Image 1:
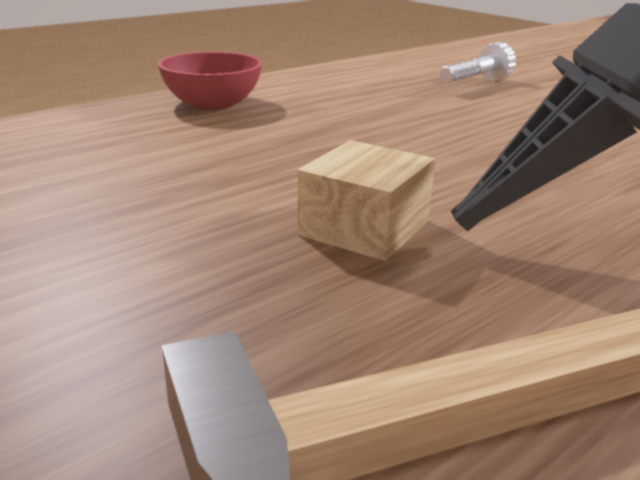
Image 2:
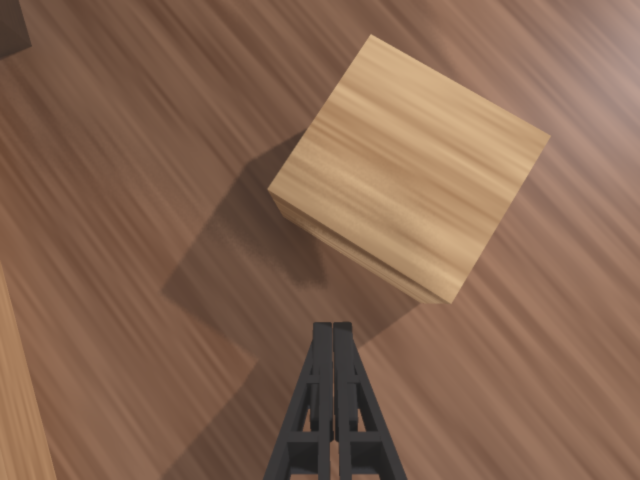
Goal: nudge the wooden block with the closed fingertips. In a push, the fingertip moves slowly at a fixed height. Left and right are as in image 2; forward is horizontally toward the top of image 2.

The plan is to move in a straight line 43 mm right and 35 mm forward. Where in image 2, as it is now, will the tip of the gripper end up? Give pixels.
(463, 223)

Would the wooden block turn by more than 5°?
Yes.

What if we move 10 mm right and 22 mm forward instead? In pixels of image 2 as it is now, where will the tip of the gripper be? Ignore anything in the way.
(362, 263)
